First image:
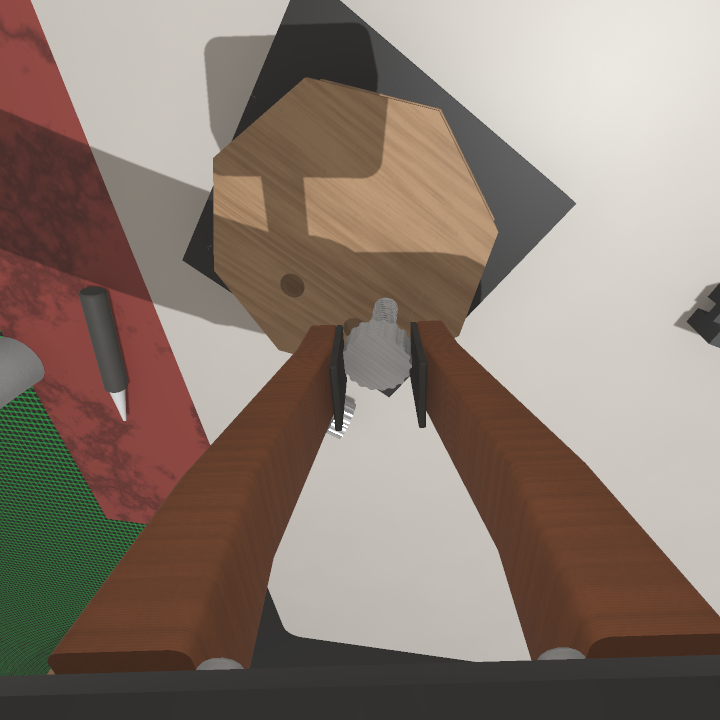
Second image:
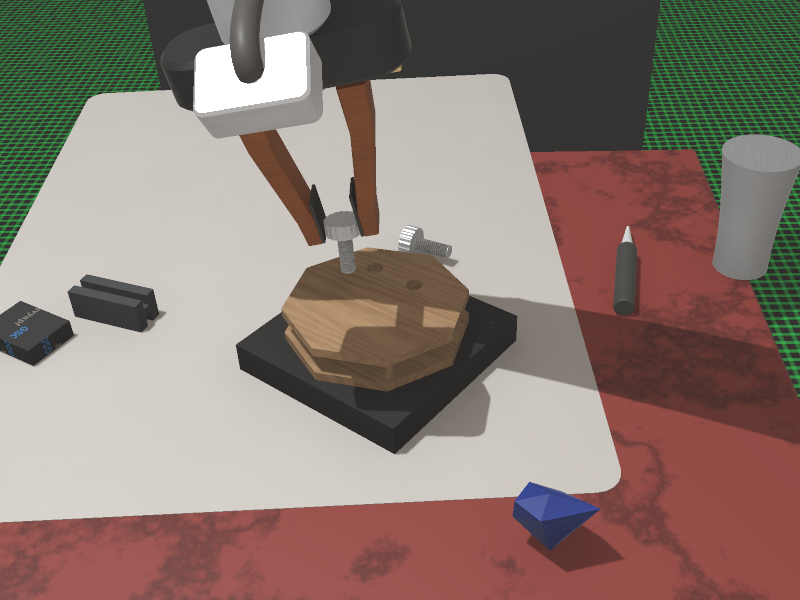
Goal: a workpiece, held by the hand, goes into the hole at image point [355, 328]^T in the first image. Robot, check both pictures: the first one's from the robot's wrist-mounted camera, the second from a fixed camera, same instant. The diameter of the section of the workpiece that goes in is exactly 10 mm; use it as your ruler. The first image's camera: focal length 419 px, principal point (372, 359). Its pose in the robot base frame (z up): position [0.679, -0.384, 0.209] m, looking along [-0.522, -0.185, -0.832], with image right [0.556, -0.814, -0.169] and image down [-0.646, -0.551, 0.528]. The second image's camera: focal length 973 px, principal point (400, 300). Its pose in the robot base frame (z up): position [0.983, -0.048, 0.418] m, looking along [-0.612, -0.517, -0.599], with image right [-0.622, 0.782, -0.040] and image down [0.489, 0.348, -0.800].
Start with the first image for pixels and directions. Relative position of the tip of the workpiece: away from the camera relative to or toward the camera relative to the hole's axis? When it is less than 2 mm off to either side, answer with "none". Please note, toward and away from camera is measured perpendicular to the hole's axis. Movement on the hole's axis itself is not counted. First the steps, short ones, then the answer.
The first image: tip at (386, 307), hole at (355, 328)
The second image: tip at (348, 270), hole at (374, 267)
Let g be the gap along the axis, d the offset away from the first image's camera, and s the offset to the right in the first image
s ≈ 9.1 mm
In the first image it looks -13.0 mm out along the axis: 0.51 g + 0.86 d - 0.04 s = -13.0
In the second image it looks -0.4 mm out along the axis: 0.82 g + 0.51 d + 0.26 s = -0.4
Solving: g = 9.1 mm, d = -20.1 mm
So: toward
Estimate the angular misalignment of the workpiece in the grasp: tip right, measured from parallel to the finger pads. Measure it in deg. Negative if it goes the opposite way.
+8
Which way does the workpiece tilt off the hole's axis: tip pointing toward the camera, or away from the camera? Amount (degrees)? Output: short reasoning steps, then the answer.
If it were straight, the workpiece would be seen about 26° from end-on
It's seen about 31° from end-on
Its back end leans 31 - 26 = 5° away from the camera, so its tip points toward the camera
So: toward, 5°
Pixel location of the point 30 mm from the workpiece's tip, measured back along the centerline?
(378, 351)
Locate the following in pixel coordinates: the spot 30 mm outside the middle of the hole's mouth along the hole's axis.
(339, 364)
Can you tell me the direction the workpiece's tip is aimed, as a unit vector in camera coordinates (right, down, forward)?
[0.12, -0.62, 0.78]
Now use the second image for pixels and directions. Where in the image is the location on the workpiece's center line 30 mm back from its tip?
(343, 229)
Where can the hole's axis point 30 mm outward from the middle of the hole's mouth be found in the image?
(372, 229)
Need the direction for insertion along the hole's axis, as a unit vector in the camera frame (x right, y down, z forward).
[0.04, 0.80, 0.60]
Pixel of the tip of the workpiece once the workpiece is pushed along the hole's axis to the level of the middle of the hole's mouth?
(349, 281)
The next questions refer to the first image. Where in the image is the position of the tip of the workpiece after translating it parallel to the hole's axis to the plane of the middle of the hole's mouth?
(389, 298)
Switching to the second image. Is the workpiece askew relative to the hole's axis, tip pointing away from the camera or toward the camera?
toward
